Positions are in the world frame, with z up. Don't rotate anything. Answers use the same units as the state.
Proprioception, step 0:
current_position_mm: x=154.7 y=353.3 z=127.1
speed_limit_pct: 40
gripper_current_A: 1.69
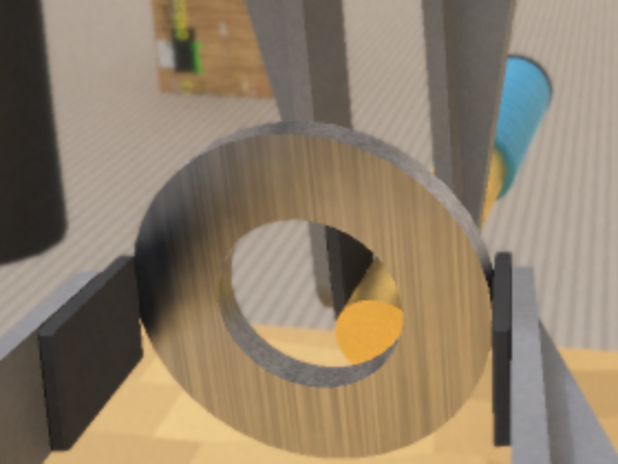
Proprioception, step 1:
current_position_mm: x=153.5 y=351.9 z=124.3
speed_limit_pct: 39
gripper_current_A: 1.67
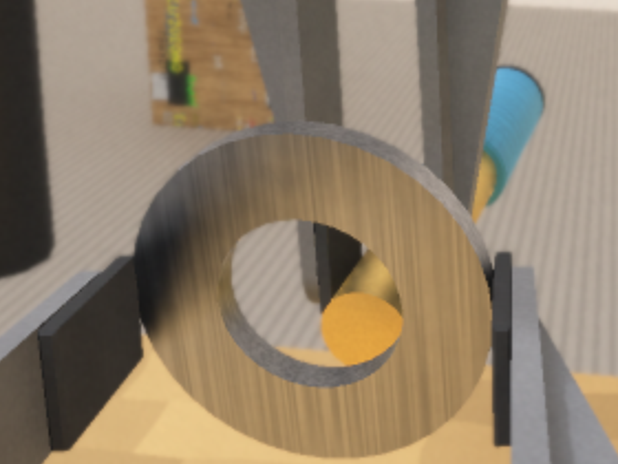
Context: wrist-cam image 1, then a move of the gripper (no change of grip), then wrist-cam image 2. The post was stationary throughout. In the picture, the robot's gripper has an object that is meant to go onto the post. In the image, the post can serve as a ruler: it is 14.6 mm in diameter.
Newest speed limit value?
39%
